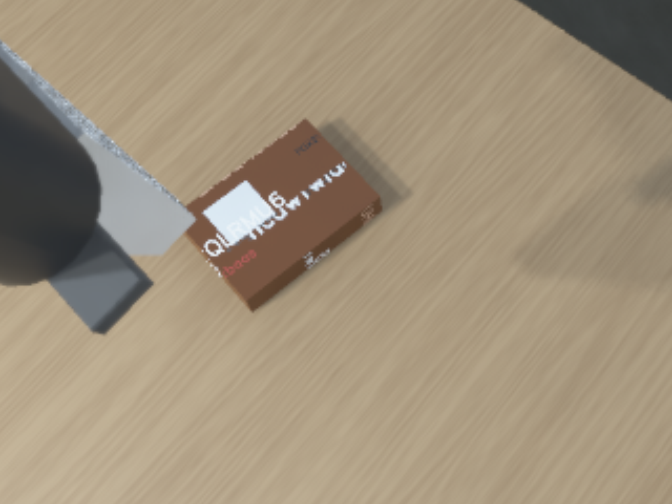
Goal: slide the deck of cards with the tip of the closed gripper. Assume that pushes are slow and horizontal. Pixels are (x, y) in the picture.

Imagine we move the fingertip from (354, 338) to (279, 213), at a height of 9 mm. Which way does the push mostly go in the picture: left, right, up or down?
up

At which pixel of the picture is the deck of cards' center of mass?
(279, 213)

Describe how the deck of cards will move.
It slides along with almost no turn.
